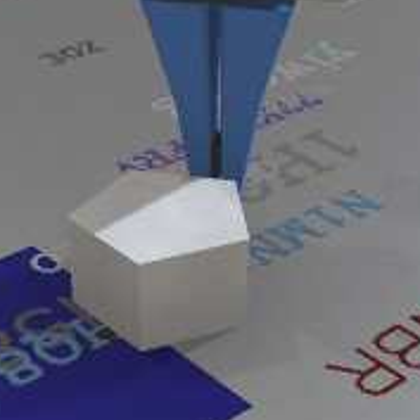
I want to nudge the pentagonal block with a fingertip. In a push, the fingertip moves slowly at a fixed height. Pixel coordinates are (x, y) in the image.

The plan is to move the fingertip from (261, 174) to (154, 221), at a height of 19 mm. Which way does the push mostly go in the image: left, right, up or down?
left

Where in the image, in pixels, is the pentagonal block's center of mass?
(164, 255)

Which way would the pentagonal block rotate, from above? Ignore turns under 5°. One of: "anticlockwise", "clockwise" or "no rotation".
anticlockwise
